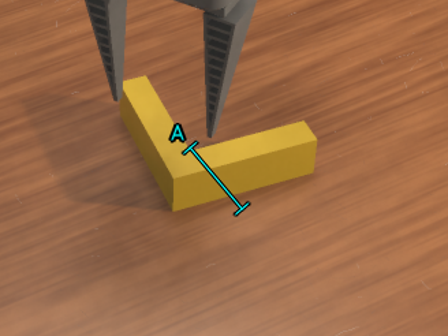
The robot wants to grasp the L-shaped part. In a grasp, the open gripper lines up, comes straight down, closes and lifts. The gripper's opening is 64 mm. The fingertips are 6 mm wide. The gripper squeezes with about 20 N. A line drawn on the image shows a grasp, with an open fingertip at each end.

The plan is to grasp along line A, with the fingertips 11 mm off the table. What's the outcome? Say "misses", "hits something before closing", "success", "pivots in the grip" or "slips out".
success
